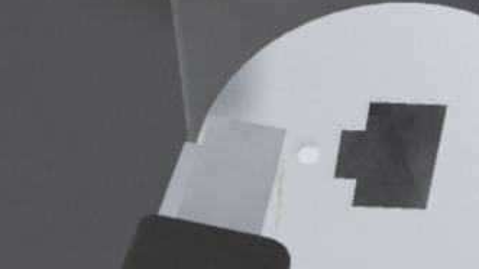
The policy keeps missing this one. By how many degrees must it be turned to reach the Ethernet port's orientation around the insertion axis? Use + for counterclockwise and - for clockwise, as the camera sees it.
-3°

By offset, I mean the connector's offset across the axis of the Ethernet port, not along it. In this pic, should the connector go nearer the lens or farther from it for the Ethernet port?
Farther

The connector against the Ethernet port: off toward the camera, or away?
toward the camera

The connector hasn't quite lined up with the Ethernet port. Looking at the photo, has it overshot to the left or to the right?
It has overshot to the left.

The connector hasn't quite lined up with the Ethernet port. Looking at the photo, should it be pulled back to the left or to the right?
It should be pulled back to the right.

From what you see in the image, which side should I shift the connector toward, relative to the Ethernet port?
The right

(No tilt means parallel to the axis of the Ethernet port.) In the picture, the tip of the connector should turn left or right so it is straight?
left

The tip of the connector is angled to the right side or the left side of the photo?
It is angled to the right side.
